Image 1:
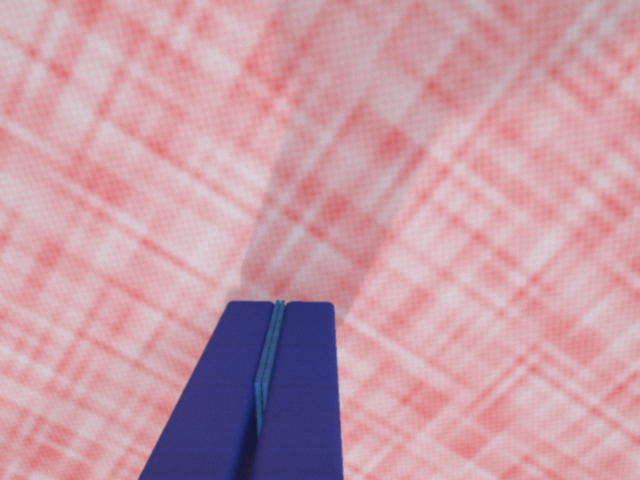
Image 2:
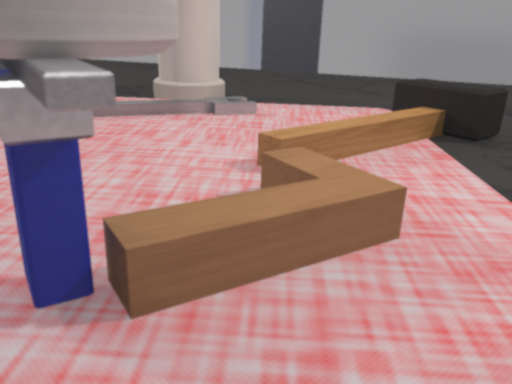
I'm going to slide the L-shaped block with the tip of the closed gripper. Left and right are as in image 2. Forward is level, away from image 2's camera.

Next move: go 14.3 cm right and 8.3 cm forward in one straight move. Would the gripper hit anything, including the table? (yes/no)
yes
